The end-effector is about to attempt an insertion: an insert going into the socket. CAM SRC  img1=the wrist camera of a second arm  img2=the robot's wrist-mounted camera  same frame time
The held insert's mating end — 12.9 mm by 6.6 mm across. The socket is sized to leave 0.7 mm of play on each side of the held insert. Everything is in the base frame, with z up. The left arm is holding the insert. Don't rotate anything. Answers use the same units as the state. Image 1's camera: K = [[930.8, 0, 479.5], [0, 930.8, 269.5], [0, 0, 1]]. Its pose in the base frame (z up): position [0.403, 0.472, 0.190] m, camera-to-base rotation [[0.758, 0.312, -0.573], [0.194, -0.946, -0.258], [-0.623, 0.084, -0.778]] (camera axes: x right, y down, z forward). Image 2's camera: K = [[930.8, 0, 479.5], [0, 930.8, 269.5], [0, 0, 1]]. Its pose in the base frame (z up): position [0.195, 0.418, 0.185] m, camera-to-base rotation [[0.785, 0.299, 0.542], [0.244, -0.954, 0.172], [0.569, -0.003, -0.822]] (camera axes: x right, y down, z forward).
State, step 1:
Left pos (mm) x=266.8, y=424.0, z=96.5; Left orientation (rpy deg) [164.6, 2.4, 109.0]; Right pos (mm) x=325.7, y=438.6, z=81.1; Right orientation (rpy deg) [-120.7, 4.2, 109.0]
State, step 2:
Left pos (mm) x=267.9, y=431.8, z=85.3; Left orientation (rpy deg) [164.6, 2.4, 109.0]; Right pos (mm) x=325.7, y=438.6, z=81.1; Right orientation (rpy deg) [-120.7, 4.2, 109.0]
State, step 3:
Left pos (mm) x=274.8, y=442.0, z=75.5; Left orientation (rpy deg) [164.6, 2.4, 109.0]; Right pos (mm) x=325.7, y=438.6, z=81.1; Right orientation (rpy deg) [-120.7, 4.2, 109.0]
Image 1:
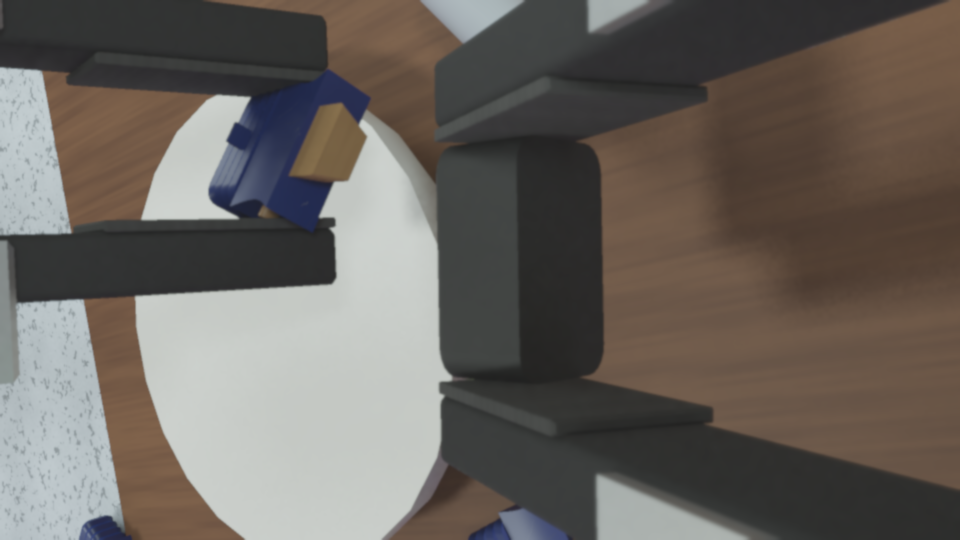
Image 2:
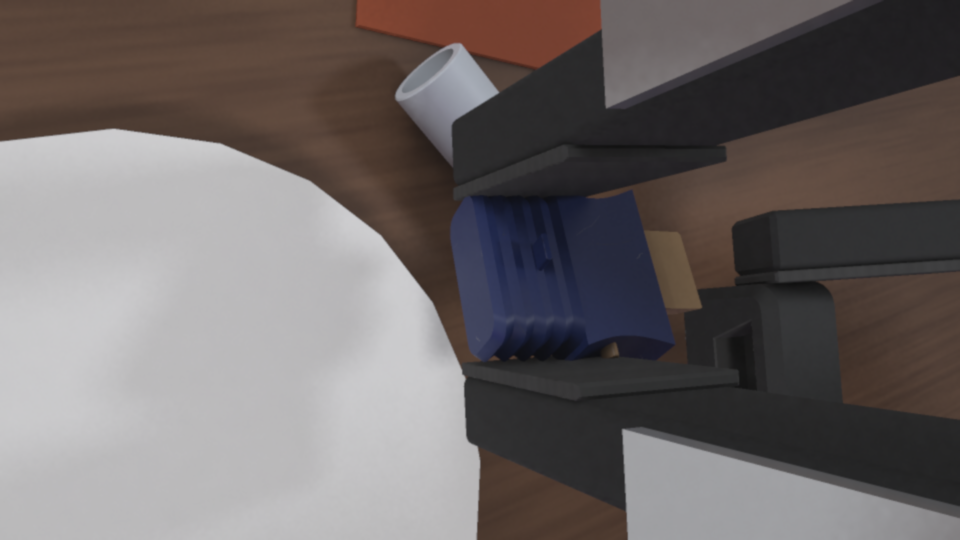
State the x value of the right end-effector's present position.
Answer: 325.7 mm
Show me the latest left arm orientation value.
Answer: [164.6, 2.4, 109.0]
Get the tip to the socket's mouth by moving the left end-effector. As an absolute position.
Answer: x=297.8, y=433.8, z=69.5
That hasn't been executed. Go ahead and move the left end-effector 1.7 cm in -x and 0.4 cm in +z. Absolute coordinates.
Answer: x=257.8, y=442.0, z=79.5
